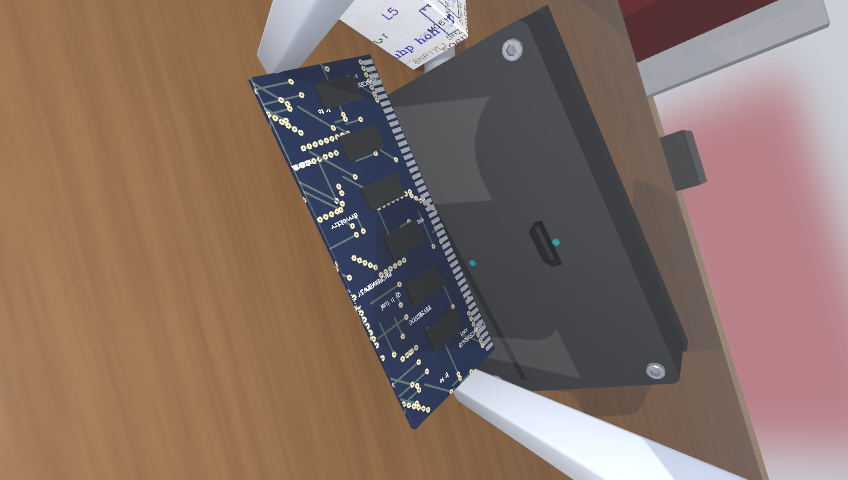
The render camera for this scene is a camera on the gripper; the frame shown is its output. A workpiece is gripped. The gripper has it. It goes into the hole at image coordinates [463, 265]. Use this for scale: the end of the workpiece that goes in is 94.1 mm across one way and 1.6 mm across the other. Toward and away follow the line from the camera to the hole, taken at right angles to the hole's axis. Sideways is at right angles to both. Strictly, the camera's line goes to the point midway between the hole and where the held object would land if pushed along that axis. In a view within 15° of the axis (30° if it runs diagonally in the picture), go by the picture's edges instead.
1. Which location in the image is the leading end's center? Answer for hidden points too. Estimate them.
(434, 209)

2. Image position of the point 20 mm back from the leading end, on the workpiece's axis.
(388, 235)

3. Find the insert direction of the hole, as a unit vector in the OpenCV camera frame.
[0.46, -0.47, 0.75]

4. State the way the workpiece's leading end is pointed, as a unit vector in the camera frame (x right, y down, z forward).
[0.63, -0.39, 0.68]

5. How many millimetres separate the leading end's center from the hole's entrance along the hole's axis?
6.3 mm

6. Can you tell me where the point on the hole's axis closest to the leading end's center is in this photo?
(454, 275)

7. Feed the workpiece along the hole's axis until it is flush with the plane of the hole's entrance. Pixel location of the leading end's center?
(443, 200)

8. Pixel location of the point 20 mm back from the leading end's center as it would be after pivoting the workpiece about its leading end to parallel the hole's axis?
(400, 241)

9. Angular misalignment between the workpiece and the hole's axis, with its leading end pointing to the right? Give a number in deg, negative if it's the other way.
10

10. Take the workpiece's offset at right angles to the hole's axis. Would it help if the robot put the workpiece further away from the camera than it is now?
Yes

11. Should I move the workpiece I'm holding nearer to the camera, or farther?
I should move it farther.

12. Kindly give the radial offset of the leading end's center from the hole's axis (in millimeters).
22.9
